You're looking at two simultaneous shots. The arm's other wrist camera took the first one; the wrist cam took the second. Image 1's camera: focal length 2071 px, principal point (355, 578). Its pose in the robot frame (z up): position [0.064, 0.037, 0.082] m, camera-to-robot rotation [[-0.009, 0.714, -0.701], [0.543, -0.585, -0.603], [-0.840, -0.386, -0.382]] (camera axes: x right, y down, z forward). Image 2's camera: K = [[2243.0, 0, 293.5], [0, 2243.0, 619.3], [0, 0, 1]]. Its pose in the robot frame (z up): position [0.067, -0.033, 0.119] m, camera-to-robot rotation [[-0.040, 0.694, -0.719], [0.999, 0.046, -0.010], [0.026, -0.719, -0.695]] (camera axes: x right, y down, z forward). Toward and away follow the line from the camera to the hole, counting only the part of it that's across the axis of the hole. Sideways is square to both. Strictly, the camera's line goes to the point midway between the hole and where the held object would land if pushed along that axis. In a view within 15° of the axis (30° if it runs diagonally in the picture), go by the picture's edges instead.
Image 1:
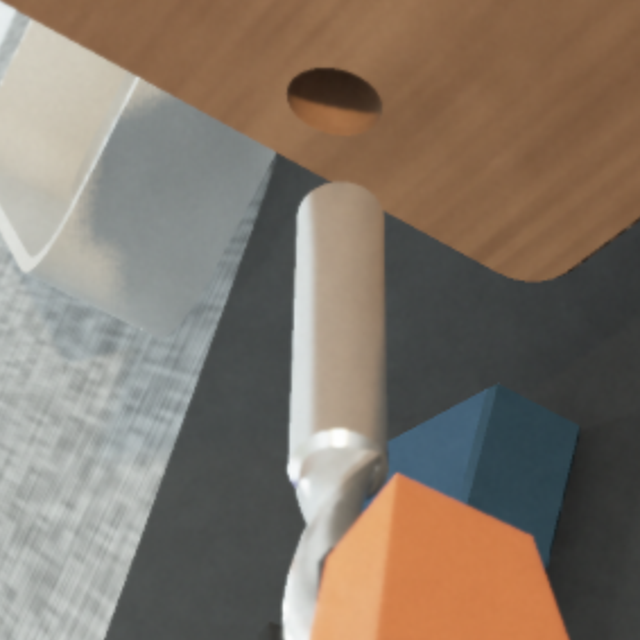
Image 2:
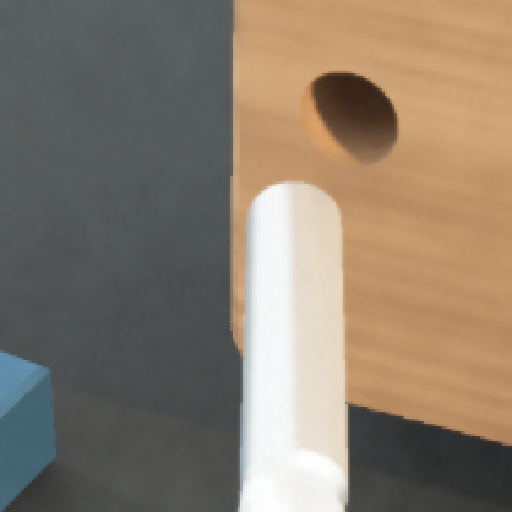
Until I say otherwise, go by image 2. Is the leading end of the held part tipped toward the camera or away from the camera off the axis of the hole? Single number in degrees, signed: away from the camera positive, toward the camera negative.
11

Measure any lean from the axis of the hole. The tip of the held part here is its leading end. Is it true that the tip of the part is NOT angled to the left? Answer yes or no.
no

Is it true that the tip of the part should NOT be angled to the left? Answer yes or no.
yes

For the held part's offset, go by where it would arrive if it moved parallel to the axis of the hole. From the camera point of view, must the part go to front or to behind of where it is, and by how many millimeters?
To front, 2.7 mm
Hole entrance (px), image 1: (334, 102)
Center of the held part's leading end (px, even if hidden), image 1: (340, 214)
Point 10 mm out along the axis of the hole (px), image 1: (306, 212)
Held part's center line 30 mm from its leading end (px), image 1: (338, 497)
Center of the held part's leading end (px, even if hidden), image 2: (293, 217)
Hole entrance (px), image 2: (348, 119)
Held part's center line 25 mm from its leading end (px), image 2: (293, 465)
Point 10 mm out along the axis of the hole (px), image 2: (294, 198)
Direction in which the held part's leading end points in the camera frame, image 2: [0.00, -0.68, 0.73]
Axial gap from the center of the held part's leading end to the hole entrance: 8.2 mm
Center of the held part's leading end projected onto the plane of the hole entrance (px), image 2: (338, 153)
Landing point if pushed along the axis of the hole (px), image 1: (362, 124)
